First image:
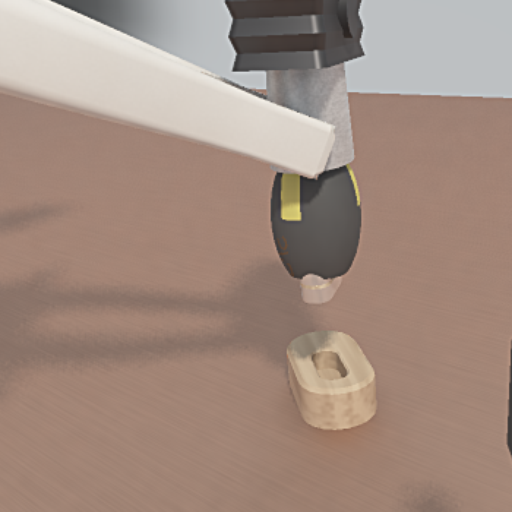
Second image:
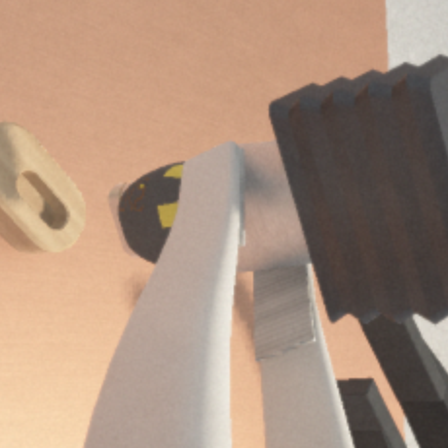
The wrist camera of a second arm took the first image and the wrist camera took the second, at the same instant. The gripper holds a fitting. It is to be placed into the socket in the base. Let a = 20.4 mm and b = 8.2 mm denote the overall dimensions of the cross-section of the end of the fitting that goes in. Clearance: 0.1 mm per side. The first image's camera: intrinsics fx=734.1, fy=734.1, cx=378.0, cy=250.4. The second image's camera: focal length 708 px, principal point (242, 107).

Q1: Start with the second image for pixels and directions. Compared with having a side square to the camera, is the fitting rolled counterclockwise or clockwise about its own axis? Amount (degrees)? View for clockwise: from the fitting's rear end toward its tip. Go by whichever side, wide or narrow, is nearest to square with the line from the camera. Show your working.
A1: Across its tip, its midline runs from (114, 187) to (136, 253)
Square to the camera, that would run from (122, 184) to (128, 256)
So it's rolled about 17° counterclockwise
Final answer: counterclockwise, 17 degrees
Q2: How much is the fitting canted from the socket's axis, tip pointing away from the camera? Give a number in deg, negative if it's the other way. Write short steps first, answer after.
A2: Tip at (125, 220)
50 mm back along its center line: (279, 203)
If it were straight, that would be at (279, 203)
The difference has a component of 0.0 px away from the camera
At about 2.49 px/mm, that's 0.0 / 2.49 = 0.0 mm
Its rear end leans asin(0.0 / 50) = 0° that way
Final answer: 0
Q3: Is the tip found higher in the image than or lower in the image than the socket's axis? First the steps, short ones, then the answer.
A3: Tip at (125, 220), socket at (43, 199)
Gap along the axis ≈ 27.4 mm
Pushed straight in, it lands at (60, 227)
Its miss has a component of 29.7 px down in the image
Scale that way ≈ 3.48 px/mm
Offset = 29.7 / 3.48 = 8.5 mm
Final answer: lower
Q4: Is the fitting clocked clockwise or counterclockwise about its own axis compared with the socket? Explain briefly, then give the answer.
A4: Across its tip, its midline runs from (114, 187) to (136, 253)
Matched to the socket, that would run from (105, 195) to (145, 244)
So it's rolled about 26° clockwise
Final answer: clockwise
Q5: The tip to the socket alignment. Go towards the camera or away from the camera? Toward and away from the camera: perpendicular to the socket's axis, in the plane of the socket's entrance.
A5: towards
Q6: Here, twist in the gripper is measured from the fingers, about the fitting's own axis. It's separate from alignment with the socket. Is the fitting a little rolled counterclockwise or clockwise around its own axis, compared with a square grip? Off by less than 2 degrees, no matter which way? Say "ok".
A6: clockwise
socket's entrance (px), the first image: (329, 363)
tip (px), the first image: (322, 290)
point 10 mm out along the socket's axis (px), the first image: (326, 333)
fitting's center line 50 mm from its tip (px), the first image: (308, 109)
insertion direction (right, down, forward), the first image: [0.05, 0.95, 0.31]
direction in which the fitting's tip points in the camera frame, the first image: [0.05, 0.95, 0.31]
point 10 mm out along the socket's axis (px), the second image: (66, 196)
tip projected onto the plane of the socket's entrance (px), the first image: (329, 378)
